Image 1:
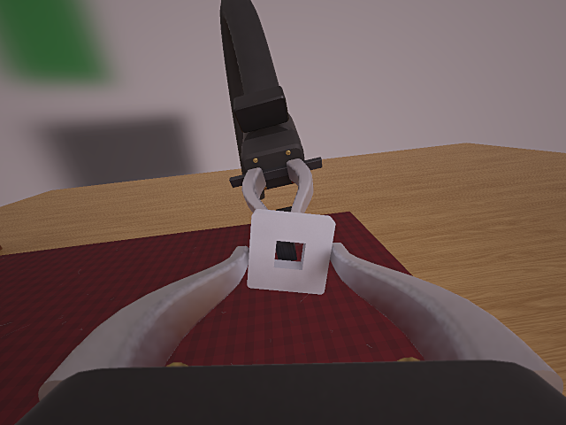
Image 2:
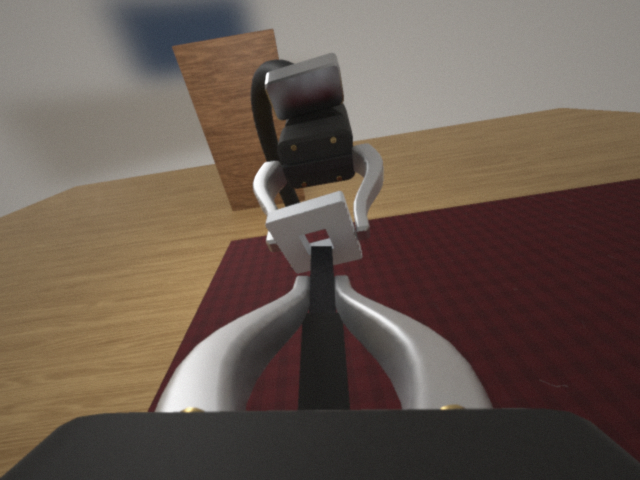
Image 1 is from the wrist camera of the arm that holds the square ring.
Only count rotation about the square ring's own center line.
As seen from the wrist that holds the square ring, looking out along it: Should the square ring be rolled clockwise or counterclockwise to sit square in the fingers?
counterclockwise
